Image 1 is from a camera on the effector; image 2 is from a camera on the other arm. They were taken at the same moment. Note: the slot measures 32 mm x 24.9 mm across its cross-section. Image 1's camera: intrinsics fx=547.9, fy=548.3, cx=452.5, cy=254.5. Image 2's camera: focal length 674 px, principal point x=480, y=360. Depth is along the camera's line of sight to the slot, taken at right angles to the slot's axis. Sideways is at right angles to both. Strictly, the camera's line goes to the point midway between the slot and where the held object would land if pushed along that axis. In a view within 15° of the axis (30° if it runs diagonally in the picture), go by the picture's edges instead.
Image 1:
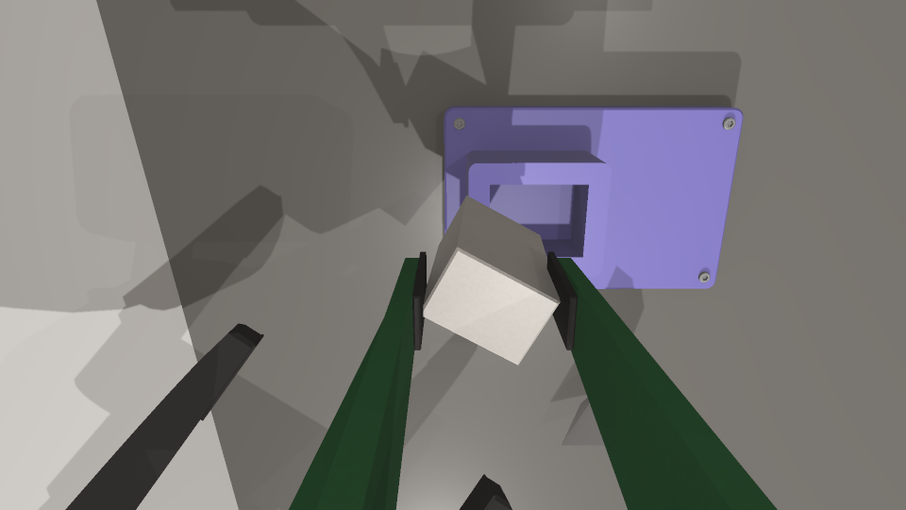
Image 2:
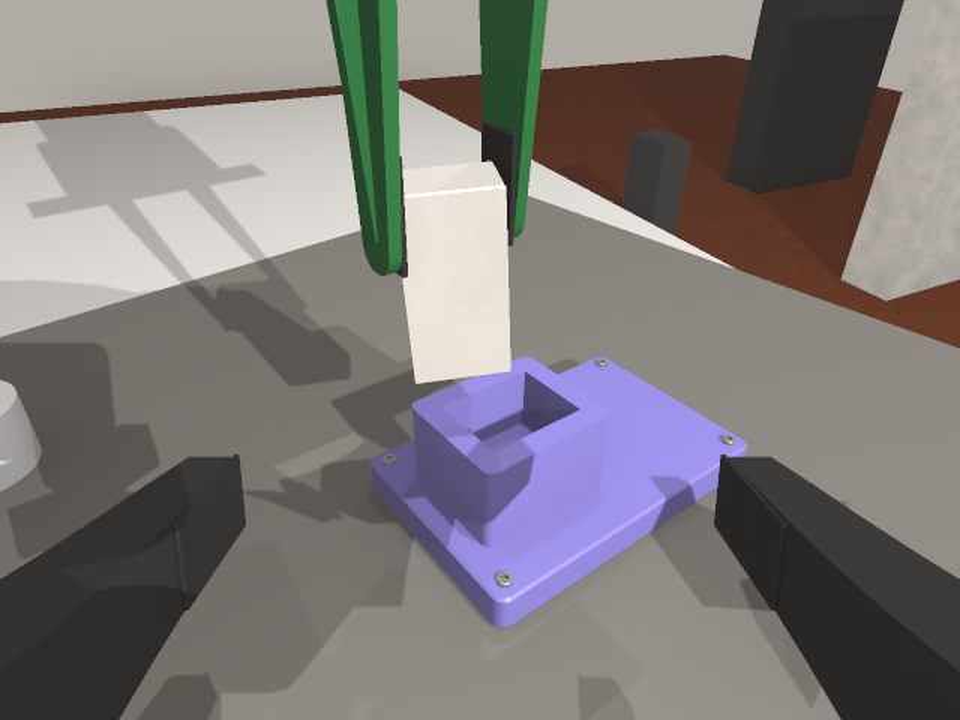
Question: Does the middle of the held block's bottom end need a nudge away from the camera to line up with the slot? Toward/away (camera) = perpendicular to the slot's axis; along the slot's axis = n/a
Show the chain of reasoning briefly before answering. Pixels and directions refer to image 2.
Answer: Image 2: tip at x=459, y=360, slot at x=510, y=408
Image 1: tip at x=488, y=239, slot at x=537, y=221
Let g be the gap along the axis, d the offset away from image 2's camera, and s the offset to the right in image 2
s ≈ -14.4 mm
In image 2 it looks 11.9 mm out along the axis: 0.8 g + 0.6 d + 0.03 s = 11.9
In image 1 it looks -14.7 mm across the axis (right is positive): 0.93 d + 0.38 s = -14.7
Solving: g = 22.9 mm, d = -9.9 mm
=> Yes
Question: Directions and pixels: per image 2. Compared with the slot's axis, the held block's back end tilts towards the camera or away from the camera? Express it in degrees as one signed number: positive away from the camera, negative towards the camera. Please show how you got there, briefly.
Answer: Tip at x=459, y=360
30 mm back along its center line: x=451, y=255
If it were straight, that would be at x=458, y=253
The difference has a component of 1.7 px towards the camera
At about 1.74 px/mm, that's 1.7 / 1.74 = 1.0 mm
Its back end leans asin(1.0 / 30) = 2° that way, so its tip points away from the camera
=> -2
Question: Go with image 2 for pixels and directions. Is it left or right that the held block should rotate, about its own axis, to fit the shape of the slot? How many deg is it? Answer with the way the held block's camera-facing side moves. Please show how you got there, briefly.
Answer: Across its tip, its midline runs from x=415, y=365 to x=502, y=354
Matched to the slot, that would run from x=422, y=377 to x=494, y=344
So it's rolled about 28° left
=> Right, 28°
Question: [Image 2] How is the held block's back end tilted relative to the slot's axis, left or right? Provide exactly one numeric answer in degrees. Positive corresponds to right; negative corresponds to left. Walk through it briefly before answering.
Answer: Tip at x=459, y=360
30 mm back along its center line: x=451, y=255
If it were straight, that would be at x=458, y=253
The difference has a component of 7.0 px left
At about 4.23 px/mm, that's 7.0 / 4.23 = 1.7 mm
Its back end leans asin(1.7 / 30) = 3° that way, so its tip points right
=> -3
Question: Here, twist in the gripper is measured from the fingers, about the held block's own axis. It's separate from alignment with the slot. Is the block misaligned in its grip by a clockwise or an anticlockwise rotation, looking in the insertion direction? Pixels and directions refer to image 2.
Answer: Clockwise
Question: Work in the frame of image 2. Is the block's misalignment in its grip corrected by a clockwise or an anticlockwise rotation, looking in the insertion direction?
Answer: Anticlockwise
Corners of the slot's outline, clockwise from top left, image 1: x=490, y=184, x=588, y=184, x=582, y=257, x=488, y=257
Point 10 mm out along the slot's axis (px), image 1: x=542, y=230
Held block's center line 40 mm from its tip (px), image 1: x=488, y=292
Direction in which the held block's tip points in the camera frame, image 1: [0.06, -0.32, 0.95]
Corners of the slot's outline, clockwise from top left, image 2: x=441, y=407, x=525, y=371, x=580, y=409, x=494, y=452
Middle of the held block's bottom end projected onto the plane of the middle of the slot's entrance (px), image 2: x=459, y=428
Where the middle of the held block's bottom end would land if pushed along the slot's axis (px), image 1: x=484, y=218
